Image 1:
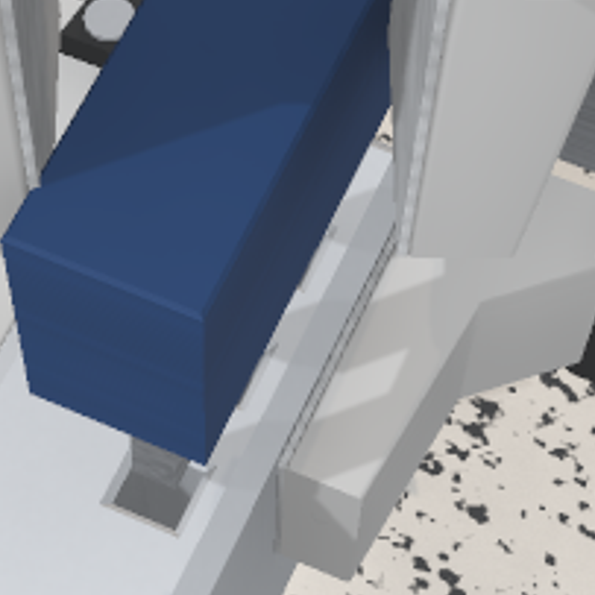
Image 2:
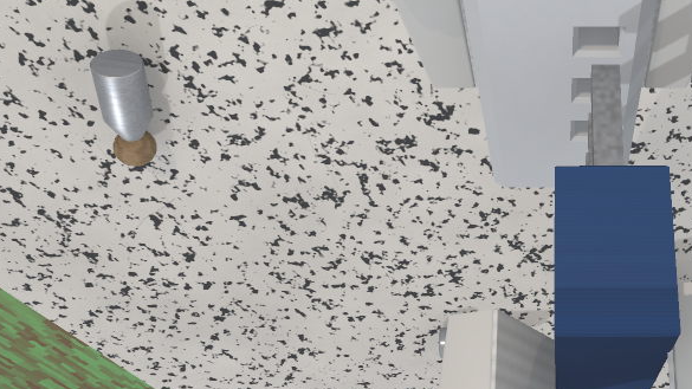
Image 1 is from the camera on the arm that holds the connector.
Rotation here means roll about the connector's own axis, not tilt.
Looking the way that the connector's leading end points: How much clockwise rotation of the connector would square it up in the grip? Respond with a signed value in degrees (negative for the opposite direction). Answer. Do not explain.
-24
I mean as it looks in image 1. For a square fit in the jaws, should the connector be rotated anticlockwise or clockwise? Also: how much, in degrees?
Anticlockwise, 24°
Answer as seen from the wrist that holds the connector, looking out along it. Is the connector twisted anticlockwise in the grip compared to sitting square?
No
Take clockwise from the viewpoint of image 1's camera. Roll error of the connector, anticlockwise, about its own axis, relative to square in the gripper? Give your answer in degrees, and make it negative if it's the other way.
-24
